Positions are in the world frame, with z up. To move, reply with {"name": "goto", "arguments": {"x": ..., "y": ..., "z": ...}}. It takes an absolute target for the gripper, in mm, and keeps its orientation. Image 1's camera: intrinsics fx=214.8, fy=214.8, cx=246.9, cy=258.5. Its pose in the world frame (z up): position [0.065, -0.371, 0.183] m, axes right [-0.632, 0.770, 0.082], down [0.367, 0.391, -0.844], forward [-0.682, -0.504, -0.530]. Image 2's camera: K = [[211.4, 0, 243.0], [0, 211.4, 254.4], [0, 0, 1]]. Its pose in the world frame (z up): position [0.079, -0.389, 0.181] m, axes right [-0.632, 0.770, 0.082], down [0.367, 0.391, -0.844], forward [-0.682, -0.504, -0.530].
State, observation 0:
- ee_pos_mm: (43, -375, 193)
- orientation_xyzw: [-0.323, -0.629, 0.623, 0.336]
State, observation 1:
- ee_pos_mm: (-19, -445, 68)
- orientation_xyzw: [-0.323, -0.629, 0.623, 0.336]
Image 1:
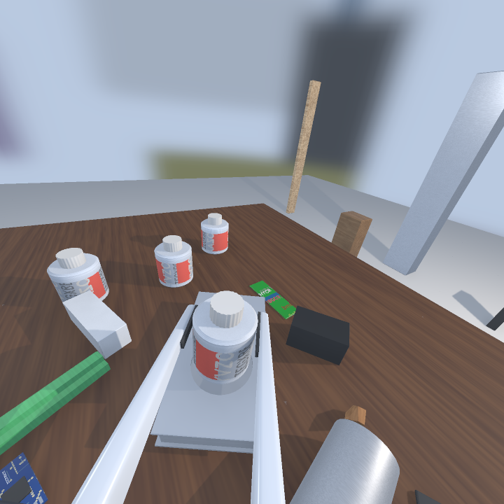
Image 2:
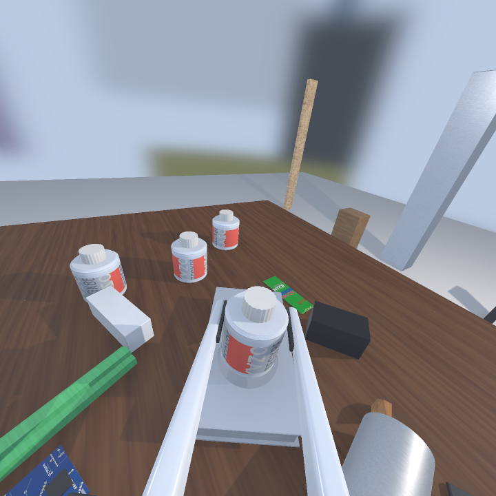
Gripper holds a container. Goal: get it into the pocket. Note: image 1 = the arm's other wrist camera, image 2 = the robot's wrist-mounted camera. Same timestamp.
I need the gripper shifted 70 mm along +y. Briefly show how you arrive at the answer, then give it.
Now at (-19, -445, 68)
Move by (0, 70, 0)
x: -19 + 0 = -19
y: -445 + 70 = -375
z: 68 + 0 = 68
So: {"name": "goto", "arguments": {"x": -19, "y": -375, "z": 68}}
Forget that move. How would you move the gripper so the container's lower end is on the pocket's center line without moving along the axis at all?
{"name": "goto", "arguments": {"x": -20, "y": -445, "z": 68}}
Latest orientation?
[-0.323, -0.629, 0.623, 0.336]
